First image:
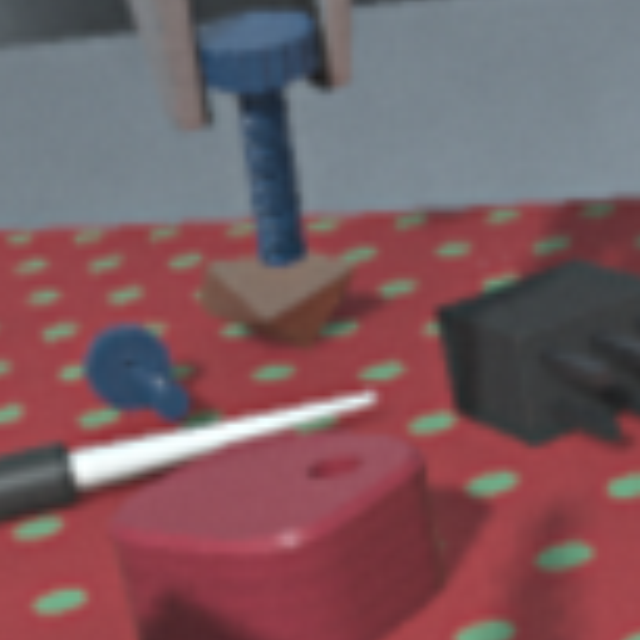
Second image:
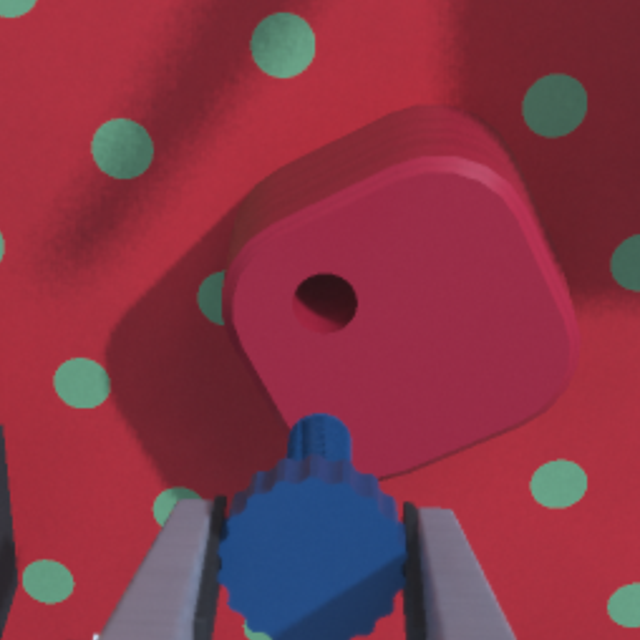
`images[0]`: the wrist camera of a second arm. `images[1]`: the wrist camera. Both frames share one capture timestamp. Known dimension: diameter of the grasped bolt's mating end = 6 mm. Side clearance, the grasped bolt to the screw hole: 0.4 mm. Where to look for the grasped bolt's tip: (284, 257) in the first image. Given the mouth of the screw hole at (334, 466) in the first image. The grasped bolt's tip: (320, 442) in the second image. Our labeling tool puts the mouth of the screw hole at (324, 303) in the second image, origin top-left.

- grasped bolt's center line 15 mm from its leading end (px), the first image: (267, 141)
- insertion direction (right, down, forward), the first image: [0.23, 0.97, 0.08]
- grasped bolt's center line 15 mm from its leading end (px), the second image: (316, 501)
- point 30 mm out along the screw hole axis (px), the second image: (319, 442)
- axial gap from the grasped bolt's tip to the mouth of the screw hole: 26.8 mm
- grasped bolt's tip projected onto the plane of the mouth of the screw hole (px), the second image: (324, 318)
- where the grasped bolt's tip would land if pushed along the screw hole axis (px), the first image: (328, 463)
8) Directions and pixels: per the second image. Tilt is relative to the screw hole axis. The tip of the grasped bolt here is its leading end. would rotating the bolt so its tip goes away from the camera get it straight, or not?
no
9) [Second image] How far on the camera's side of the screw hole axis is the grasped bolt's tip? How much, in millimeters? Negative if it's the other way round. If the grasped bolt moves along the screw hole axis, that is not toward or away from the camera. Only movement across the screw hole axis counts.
-1.7
